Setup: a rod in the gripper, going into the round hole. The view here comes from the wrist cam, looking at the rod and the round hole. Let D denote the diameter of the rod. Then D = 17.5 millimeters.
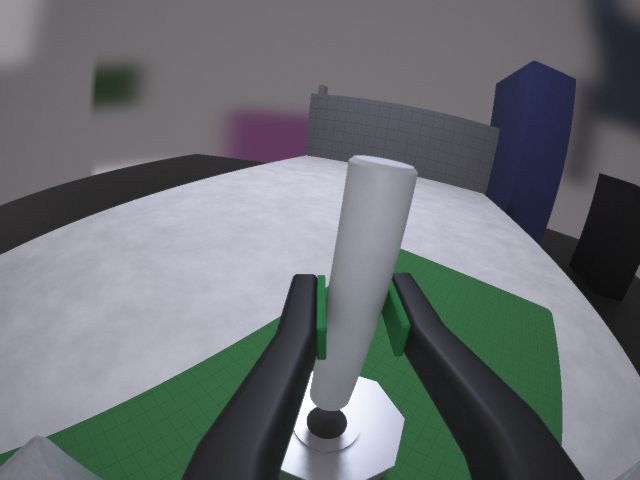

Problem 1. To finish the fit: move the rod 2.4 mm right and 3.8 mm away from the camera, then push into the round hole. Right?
No. That move goes the wrong way. Shift the rod 2.4 mm right and 3.8 mm towards the camera. Then push it straight in.
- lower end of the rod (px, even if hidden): (329, 395)
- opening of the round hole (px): (326, 421)
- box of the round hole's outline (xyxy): [306, 405, 347, 439]
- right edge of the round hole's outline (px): (346, 426)
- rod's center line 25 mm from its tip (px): (339, 360)
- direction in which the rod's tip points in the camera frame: [-0.12, 0.91, 0.39]
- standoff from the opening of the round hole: 17.9 mm
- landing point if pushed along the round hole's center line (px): (324, 414)
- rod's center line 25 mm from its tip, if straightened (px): (339, 360)
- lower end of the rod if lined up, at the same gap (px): (332, 403)
